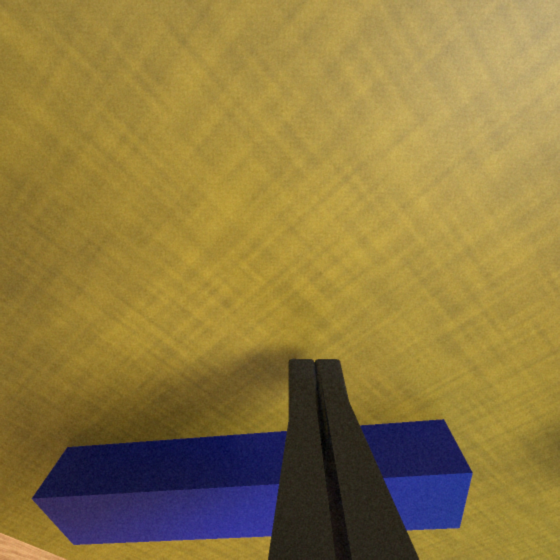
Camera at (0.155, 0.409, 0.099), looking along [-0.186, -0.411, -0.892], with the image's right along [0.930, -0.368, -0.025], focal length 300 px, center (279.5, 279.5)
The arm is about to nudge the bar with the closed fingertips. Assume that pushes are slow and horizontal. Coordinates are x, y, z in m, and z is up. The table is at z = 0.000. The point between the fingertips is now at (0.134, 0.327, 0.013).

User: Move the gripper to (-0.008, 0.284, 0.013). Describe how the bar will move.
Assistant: It slides, and turns counterclockwise by about 15° (seen from above).

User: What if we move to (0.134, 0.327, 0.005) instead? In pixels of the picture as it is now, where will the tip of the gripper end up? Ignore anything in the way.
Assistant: (312, 360)

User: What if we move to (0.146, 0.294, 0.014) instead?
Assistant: (366, 424)
